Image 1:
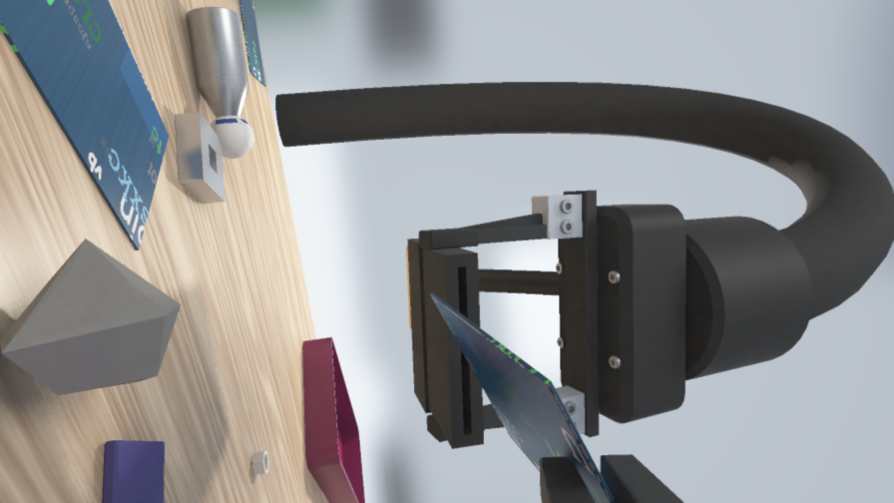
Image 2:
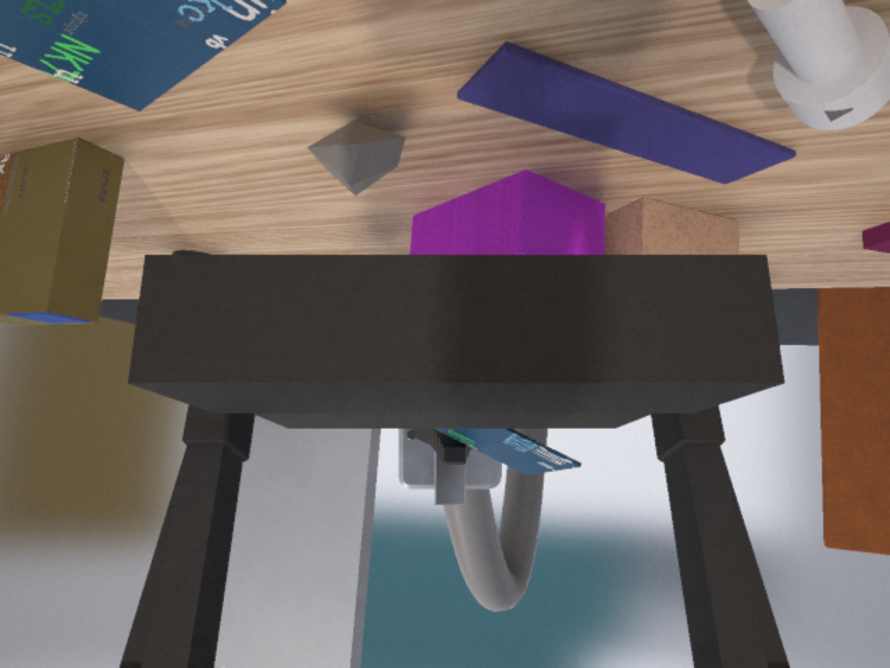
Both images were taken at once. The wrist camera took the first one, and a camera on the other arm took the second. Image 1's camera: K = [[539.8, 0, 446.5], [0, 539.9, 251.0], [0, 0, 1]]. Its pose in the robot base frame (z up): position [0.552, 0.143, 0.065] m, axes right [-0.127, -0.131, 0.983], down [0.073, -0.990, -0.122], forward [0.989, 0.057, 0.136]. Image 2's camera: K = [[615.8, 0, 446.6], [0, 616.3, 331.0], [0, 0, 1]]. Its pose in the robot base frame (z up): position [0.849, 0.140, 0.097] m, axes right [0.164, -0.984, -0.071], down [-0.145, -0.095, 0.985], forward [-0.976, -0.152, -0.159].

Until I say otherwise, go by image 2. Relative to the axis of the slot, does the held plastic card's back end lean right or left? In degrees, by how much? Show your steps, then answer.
Leading end at (463, 406)
50 mm back along its center line: (458, 428)
If it were straight, that would be at (459, 430)
The difference has a component of 0.8 px left
At about 3.46 px/mm, that's 0.8 / 3.46 = 0.2 mm
Its back end leans asin(0.2 / 50) = 0° that way
Final answer: 0 degrees
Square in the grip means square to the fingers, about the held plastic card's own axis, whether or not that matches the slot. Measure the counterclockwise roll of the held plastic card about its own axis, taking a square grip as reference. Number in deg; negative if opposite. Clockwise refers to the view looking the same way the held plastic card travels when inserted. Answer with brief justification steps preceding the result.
Across its leading end, its midline runs from (356, 352) to (575, 462)
Square in the fingers, that would run from (341, 406) to (585, 406)
So it's rolled about 27° counterclockwise
Final answer: 27
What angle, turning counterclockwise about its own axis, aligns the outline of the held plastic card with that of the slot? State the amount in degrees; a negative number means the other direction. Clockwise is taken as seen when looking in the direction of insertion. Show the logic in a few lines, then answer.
Across its leading end, its midline runs from (356, 352) to (575, 462)
Matched to the slot, that would run from (341, 406) to (585, 406)
So it's rolled about 27° counterclockwise
Final answer: -27
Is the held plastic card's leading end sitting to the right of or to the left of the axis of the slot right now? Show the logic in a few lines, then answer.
Leading end at (463, 406), slot at (451, 400)
Gap along the axis ≈ 7.4 mm
Pushed straight in, it lands at (464, 401)
Its miss has a component of 12.8 px right
Scale that way ≈ 5.03 px/mm
Offset = 12.8 / 5.03 = 2.5 mm
Final answer: Right
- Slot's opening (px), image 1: (464, 352)
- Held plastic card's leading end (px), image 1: (472, 366)
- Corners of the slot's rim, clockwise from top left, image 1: (457, 267), (466, 266), (471, 434), (463, 435)
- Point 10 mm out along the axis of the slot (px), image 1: (473, 360)
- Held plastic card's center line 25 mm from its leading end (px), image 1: (498, 393)
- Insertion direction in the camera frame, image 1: [-0.24, -0.09, 0.97]
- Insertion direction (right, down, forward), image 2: [0.00, -0.26, -0.97]
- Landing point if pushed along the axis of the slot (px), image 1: (465, 359)
